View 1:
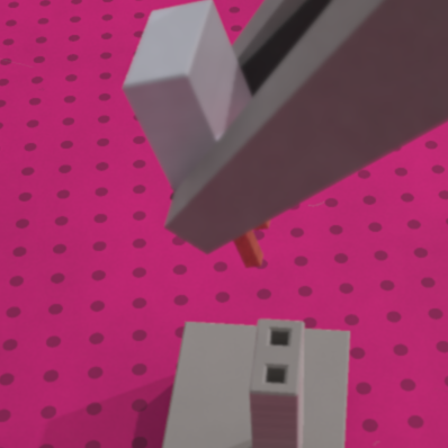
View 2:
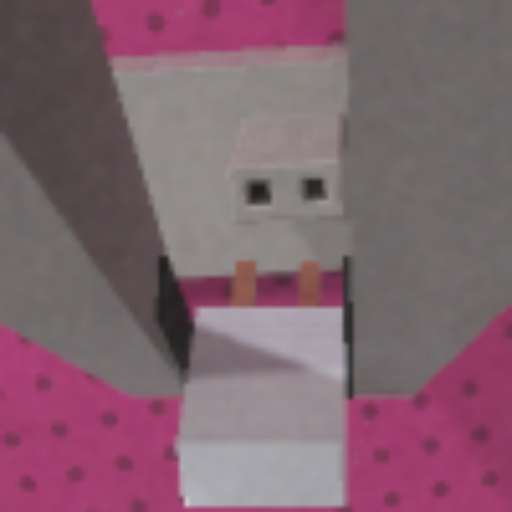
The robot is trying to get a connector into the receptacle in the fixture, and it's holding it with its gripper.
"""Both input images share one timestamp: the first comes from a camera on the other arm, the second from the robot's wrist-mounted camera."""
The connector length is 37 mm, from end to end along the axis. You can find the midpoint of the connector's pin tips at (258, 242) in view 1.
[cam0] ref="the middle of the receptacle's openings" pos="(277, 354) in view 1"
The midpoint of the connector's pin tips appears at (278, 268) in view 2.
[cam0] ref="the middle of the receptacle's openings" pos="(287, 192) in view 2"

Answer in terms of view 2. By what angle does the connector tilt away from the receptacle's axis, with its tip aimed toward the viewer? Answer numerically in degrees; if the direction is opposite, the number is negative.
17.2

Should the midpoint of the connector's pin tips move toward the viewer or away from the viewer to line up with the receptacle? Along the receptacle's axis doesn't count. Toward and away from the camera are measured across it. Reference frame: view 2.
Toward

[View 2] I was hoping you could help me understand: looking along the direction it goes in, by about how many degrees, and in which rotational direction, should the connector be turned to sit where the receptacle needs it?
3.1° counterclockwise

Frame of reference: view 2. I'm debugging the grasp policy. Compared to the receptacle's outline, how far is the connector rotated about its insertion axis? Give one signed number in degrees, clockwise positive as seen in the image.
3.1°

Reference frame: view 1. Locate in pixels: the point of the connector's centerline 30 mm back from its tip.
(188, 86)

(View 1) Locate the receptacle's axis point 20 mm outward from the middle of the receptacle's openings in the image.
(276, 275)

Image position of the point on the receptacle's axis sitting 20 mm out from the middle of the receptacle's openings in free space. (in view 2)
(281, 232)

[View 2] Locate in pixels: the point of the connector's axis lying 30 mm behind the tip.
(266, 429)

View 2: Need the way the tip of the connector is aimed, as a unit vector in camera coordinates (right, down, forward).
[0.00, -0.66, 0.75]

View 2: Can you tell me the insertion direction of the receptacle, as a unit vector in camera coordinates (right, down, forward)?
[-0.01, -0.40, 0.92]

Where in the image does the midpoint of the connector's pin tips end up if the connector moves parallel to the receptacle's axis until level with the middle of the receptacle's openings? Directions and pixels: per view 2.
(287, 210)

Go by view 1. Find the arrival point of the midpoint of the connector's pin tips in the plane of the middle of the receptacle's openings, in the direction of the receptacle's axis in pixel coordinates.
(262, 353)

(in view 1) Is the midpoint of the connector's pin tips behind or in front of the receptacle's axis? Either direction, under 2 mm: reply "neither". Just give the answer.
neither

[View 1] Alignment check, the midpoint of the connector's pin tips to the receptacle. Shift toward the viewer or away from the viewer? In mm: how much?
Toward, 0.5 mm
